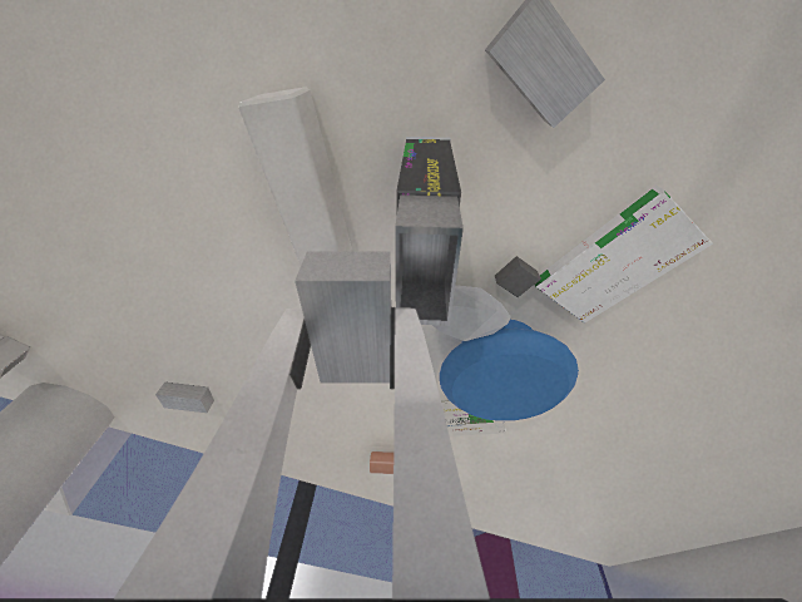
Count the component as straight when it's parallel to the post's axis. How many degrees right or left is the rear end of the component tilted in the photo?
4° right.
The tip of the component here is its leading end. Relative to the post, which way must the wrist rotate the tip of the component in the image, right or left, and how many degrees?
Right, 4 degrees
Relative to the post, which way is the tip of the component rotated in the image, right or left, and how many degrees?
Left, 4 degrees
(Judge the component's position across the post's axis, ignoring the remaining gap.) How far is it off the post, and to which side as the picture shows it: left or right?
18 mm to the left
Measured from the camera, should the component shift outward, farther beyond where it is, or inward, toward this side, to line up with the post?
Inward
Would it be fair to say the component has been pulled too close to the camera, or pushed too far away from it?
pushed
